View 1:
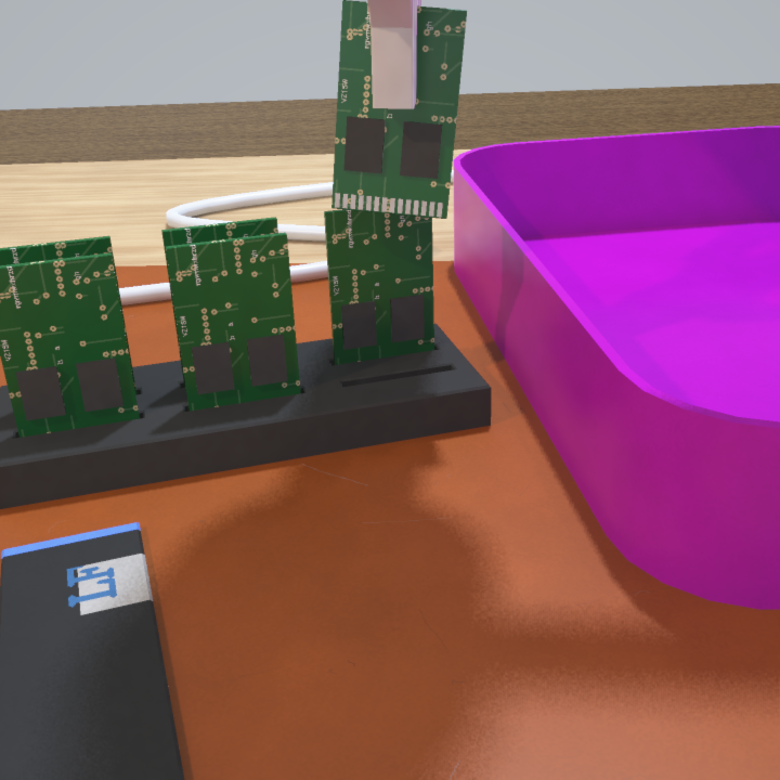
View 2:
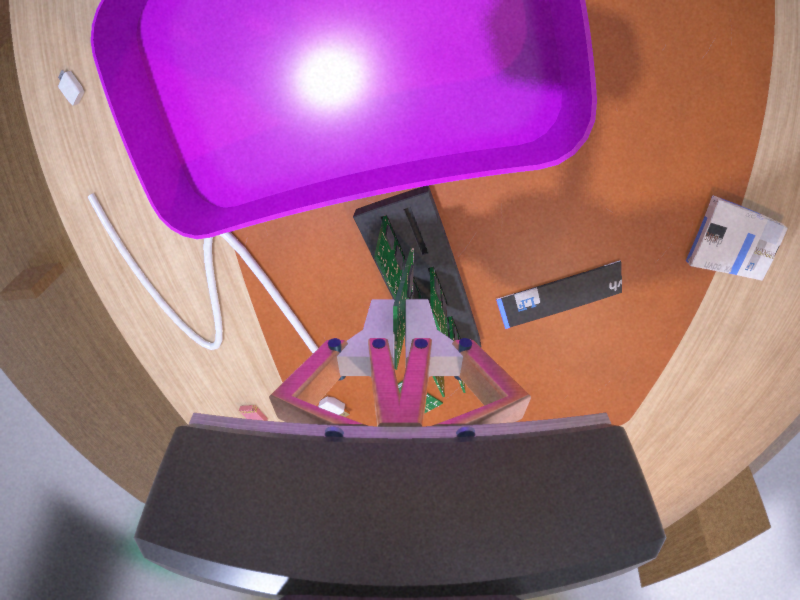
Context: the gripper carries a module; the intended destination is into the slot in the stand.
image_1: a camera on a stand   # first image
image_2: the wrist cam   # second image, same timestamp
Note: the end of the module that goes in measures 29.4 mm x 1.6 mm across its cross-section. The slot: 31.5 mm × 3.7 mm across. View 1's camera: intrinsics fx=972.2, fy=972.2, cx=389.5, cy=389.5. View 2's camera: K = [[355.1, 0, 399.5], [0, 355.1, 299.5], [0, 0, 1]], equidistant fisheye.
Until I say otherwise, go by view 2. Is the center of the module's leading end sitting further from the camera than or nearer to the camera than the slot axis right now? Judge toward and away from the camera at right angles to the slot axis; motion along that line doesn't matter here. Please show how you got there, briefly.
View 2: tip at (411, 276), slot at (416, 231)
View 1: tip at (389, 213), slot at (398, 374)
Let g be the gap along the axis, d the offset away from view 2's camera, and s the offset to the right in view 2
s ≈ -1.5 mm
In view 2 it looks 21.3 mm out along the axis: 0.45 g + 0.89 d + 0.01 s = 21.3
In view 1 it looks 41.1 mm out along the axis: 0.9 g + 0.05 d - 0.43 s = 41.1
Solving: g = 44.9 mm, d = 1.3 mm
Answer: further
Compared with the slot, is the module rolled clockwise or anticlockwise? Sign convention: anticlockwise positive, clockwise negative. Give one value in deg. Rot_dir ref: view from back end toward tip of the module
-21
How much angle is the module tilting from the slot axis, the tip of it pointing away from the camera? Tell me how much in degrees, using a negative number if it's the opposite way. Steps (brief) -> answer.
Tip at (411, 276)
30 mm back along its center line: (402, 311)
If it were straight, that would be at (409, 317)
The difference has a component of 5.7 px nearer to the camera
At about 1.87 px/mm, that's 5.7 / 1.87 = 3.0 mm
Its back end leans asin(3.0 / 30) = 6° that way, so its tip points further from the camera
Answer: +6
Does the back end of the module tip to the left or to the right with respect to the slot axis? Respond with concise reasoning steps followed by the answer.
Tip at (411, 276)
30 mm back along its center line: (402, 311)
If it were straight, that would be at (409, 317)
The difference has a component of 7.0 px to the left
At about 2.45 px/mm, that's 7.0 / 2.45 = 2.9 mm
Its back end leans asin(2.9 / 30) = 6° that way, so its tip points to the right
Answer: left
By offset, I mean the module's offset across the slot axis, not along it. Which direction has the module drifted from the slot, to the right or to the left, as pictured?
It has drifted to the left.
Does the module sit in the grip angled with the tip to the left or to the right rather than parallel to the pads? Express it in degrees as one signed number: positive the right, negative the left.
+8
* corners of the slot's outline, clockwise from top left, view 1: (340, 380), (450, 363), (455, 368), (344, 386)
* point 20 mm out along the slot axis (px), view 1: (396, 306)
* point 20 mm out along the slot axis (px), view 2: (415, 248)
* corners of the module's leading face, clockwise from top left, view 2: (410, 248), (414, 248), (412, 302), (409, 302)
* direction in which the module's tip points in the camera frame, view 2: [0.15, -0.52, 0.84]
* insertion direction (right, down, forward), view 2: [0.05, -0.61, 0.79]
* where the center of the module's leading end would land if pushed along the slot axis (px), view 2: (413, 233)
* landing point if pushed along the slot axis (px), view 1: (395, 372)
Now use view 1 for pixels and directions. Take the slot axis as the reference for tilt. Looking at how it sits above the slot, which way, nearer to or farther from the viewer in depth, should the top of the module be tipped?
Toward the viewer
